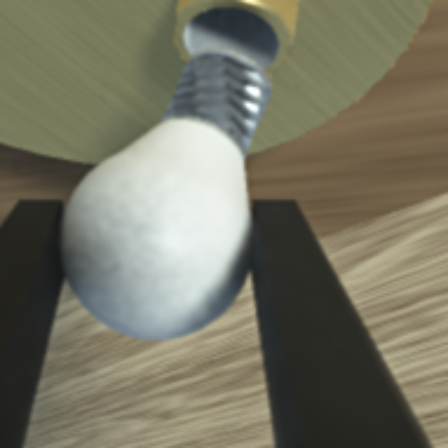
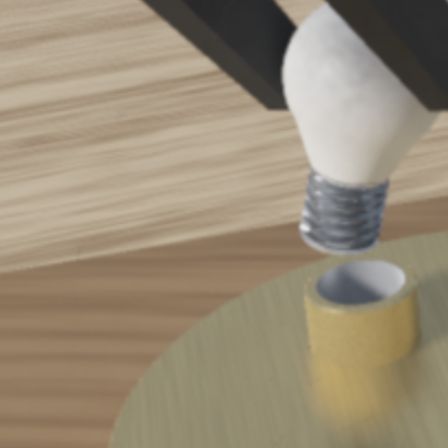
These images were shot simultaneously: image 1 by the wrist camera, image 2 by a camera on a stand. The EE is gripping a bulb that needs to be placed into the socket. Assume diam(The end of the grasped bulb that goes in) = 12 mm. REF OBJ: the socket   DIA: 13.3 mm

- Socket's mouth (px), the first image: (231, 42)
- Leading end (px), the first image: (231, 75)
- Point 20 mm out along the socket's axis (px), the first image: (210, 153)
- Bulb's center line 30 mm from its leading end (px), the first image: (145, 269)
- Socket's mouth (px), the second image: (360, 282)
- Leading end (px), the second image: (339, 237)
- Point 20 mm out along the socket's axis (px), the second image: (347, 162)
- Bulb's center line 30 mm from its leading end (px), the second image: (371, 51)
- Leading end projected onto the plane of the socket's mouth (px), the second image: (344, 289)
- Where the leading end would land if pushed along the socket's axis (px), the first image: (239, 29)

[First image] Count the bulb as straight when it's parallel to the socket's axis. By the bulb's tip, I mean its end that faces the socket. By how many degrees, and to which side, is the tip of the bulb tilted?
11° to the right

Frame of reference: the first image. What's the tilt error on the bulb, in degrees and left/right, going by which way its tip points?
11° right

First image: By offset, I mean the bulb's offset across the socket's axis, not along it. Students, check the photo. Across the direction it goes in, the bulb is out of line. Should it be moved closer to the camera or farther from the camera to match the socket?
Farther

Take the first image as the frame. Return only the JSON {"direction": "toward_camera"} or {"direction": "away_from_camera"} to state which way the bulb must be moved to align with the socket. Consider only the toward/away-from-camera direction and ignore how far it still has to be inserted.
{"direction": "away_from_camera"}

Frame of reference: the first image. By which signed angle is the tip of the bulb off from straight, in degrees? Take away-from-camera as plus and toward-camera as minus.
-9°

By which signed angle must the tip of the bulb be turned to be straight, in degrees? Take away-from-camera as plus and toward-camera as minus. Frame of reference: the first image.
+9°
